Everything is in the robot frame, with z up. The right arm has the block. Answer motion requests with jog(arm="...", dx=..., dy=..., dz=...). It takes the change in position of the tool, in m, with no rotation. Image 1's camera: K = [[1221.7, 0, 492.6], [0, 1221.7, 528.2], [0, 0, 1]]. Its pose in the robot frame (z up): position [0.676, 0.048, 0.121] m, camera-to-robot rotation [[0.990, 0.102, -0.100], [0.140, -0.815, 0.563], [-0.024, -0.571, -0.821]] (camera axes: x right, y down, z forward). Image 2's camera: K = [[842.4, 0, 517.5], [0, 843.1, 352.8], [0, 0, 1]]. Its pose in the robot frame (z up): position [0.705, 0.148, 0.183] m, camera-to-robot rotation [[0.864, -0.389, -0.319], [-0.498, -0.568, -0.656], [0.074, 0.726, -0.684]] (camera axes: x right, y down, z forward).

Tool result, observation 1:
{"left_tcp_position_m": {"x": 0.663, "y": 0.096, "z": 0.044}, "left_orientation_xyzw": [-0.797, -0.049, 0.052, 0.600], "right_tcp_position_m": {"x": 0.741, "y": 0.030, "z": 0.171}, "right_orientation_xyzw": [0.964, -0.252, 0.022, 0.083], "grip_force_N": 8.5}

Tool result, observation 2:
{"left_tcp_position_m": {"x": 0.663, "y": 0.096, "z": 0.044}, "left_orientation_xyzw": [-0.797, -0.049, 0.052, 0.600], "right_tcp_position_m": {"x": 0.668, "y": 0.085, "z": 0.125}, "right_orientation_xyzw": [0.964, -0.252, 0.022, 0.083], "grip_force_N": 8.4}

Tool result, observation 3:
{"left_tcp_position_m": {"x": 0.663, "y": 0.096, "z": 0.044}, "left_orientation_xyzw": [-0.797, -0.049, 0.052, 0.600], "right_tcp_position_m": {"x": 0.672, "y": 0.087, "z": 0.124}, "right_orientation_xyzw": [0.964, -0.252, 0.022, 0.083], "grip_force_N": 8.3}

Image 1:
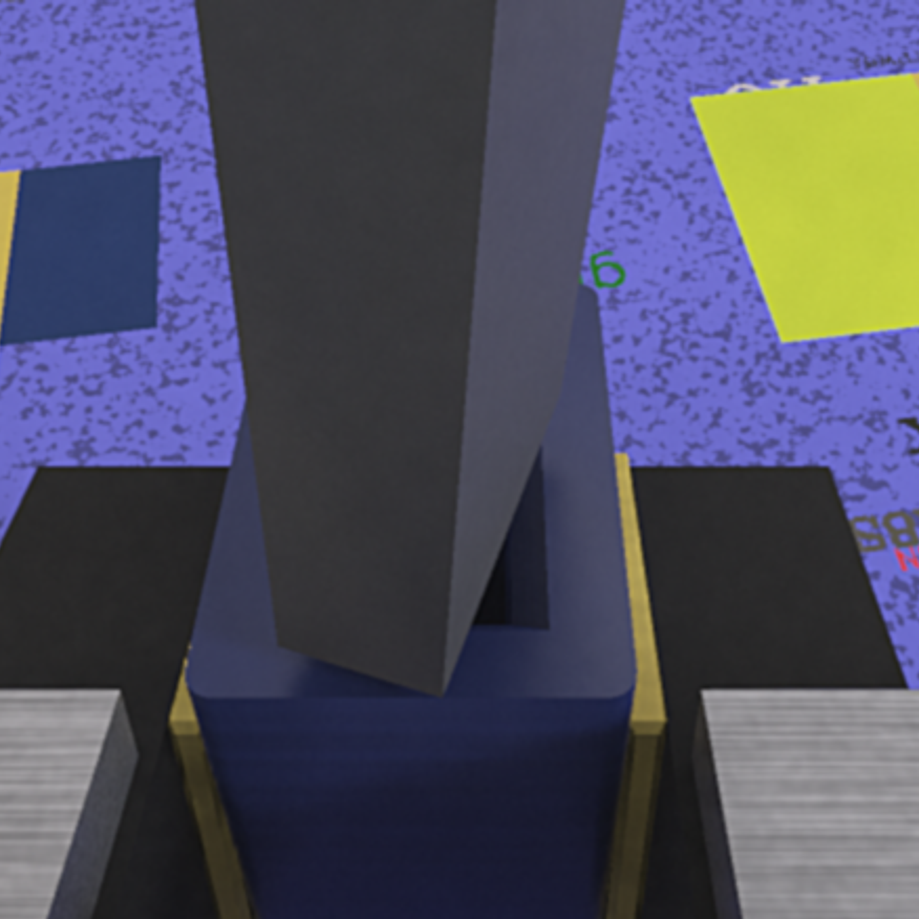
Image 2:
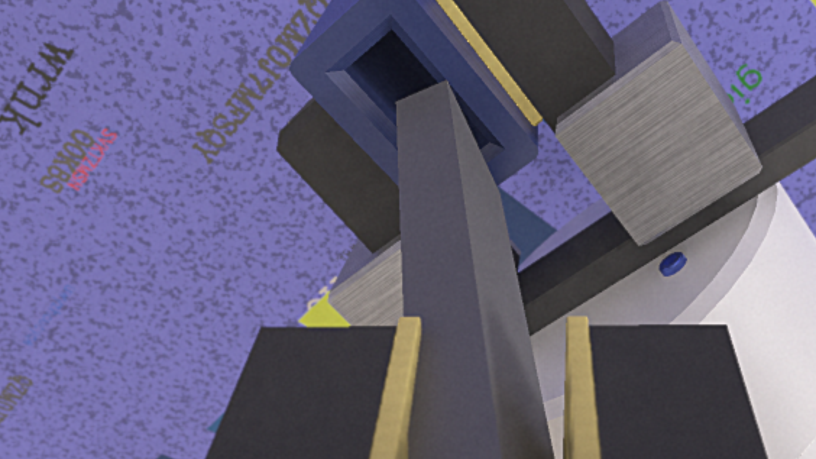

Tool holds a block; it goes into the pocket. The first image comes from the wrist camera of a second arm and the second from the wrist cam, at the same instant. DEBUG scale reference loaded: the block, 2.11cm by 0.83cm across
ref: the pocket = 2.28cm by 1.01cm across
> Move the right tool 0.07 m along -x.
jog(arm="right", dx=-0.070, dy=0.000, dz=0.000)

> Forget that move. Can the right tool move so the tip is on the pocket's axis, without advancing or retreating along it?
jog(arm="right", dx=-0.002, dy=0.007, dz=-0.001)

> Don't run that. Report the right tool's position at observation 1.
{"x": 0.741, "y": 0.030, "z": 0.171}
